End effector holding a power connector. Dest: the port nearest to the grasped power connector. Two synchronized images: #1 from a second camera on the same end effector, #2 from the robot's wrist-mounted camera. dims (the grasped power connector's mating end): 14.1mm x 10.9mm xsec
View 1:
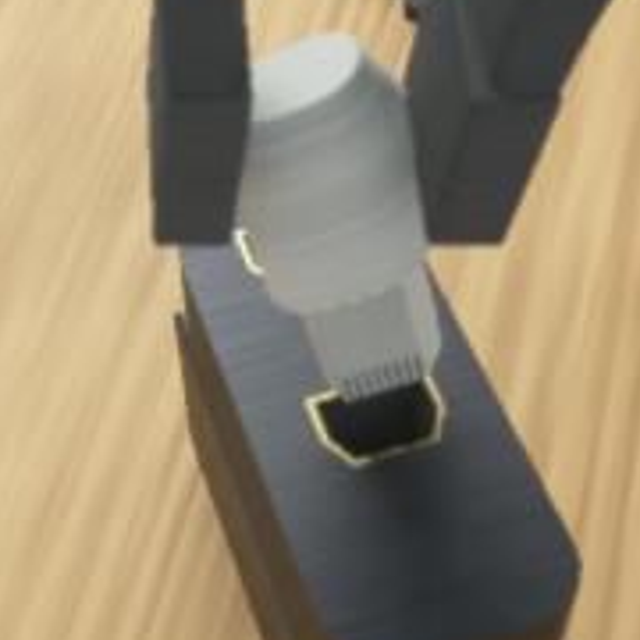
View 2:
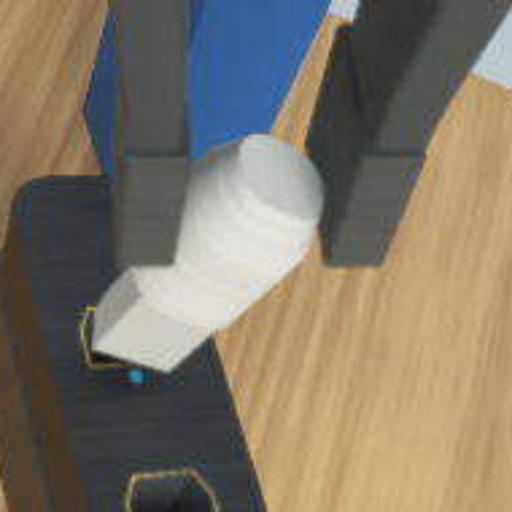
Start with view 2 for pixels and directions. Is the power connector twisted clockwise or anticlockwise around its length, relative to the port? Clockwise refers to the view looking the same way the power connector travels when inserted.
Clockwise

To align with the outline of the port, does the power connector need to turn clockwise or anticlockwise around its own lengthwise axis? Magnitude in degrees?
Anticlockwise, 13°
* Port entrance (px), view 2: (124,335)
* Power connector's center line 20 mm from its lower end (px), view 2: (200,261)
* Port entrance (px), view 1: (380,417)
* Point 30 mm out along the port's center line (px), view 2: (178,200)

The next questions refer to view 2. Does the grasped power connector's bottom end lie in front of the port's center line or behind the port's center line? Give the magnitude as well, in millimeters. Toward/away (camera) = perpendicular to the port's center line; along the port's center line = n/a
In front, 4 mm

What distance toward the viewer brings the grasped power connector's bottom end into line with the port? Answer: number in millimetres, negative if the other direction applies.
-4
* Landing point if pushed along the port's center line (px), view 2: (121,354)
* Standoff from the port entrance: 6 mm
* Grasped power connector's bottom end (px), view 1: (382,359)
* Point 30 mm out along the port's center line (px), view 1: (391,222)
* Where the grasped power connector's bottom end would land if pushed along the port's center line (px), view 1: (381,393)
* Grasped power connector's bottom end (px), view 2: (130,331)
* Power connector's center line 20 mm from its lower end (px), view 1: (340,228)
